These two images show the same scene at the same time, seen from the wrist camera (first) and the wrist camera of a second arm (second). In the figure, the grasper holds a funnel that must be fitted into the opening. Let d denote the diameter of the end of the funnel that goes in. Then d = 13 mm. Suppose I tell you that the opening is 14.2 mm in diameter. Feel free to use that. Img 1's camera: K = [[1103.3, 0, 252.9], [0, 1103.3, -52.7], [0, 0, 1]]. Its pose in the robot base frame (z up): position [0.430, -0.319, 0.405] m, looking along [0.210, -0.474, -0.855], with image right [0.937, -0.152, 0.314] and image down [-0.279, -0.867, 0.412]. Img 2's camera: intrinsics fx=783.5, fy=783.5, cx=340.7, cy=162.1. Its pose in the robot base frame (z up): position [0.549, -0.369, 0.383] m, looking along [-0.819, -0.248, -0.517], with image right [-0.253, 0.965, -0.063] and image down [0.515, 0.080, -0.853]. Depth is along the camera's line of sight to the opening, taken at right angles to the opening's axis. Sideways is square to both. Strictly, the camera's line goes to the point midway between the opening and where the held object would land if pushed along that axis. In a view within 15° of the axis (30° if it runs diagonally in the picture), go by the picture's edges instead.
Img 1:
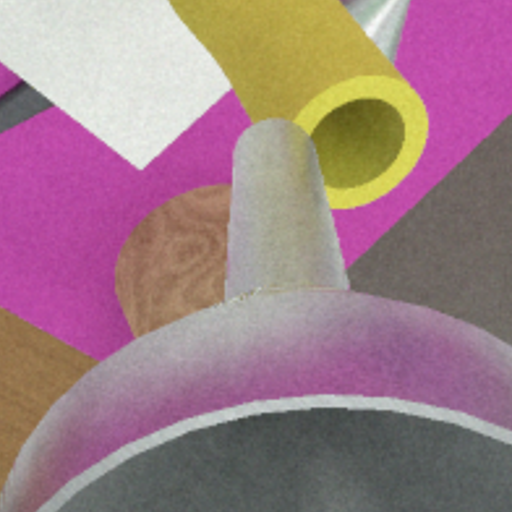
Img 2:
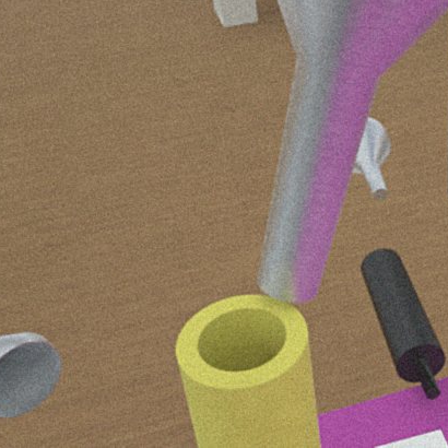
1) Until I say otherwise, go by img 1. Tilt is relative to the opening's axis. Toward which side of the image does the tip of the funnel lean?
Right
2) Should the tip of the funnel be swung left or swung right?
It should be swung left.
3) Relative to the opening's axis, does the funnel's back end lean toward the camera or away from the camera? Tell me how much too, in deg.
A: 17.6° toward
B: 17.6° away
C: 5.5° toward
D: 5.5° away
A
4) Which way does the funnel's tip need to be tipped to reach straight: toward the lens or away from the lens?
Toward the lens, by 17.6°.
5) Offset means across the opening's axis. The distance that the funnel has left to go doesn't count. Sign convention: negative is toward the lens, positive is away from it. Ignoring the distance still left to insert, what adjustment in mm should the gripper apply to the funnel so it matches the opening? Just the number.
7.4
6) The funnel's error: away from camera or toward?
Toward the camera.
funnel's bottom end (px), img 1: (275, 156)
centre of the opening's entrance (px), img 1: (356, 144)
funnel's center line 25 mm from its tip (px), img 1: (284, 263)
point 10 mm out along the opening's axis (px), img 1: (387, 189)
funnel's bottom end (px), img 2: (287, 285)
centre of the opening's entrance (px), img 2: (242, 338)
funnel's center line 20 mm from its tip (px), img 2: (312, 177)
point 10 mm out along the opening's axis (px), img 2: (233, 290)
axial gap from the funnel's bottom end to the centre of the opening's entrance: 1.9 mm
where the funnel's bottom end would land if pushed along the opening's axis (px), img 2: (288, 294)
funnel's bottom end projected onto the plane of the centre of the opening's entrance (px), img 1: (270, 147)
